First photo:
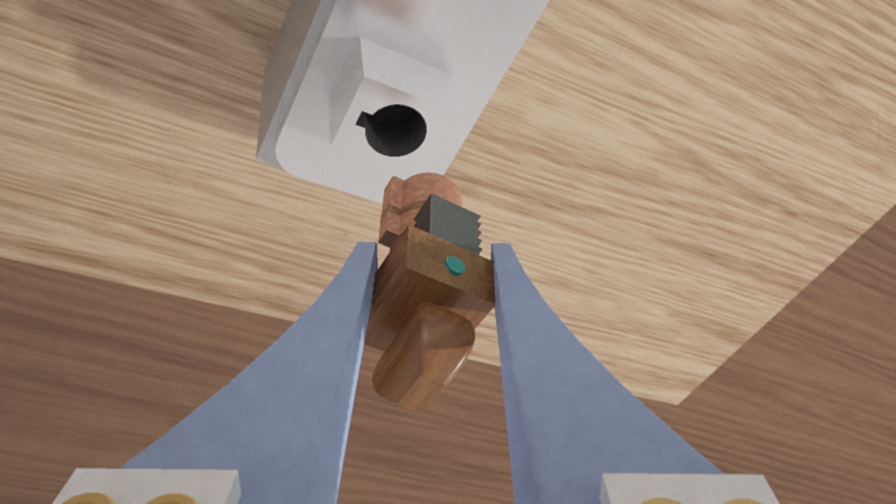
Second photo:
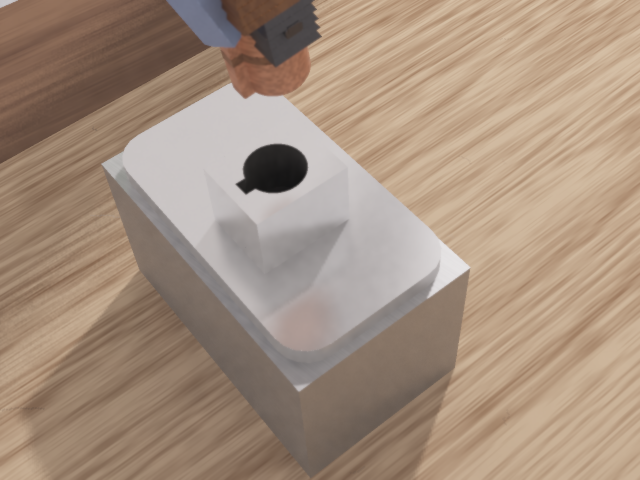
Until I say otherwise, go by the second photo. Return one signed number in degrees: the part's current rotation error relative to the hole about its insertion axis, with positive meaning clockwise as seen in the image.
2
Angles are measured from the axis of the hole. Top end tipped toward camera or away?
toward
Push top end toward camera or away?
away
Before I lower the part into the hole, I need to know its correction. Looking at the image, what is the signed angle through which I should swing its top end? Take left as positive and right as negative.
-6°
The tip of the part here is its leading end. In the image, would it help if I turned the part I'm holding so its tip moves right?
No
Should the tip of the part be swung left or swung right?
It should be swung left.
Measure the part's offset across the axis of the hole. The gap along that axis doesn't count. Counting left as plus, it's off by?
-3.2 mm
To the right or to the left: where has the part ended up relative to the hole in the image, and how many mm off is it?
To the right, 3.2 mm
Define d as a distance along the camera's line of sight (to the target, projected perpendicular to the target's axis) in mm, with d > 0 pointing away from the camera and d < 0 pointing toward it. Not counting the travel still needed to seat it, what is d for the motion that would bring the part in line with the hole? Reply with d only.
-4.4
